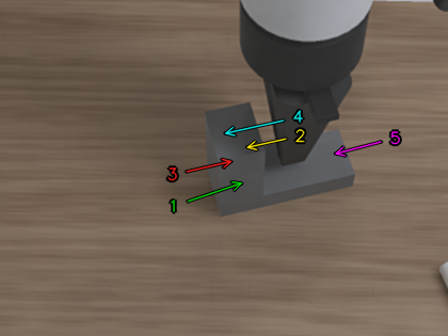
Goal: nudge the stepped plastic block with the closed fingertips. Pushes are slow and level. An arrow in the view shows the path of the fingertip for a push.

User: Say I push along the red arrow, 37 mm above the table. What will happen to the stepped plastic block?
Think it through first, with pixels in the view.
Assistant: The push goes from (186, 171) to (230, 161).
In the view, it goes mostly right.
The center of mass is at (257, 163). Projected to the push's height, it's at (257, 155).
The push's line passes through the center of mass.
Pushing right, through the center of mass, slides it with almost no turn.
Answer: It slides along with almost no turn.
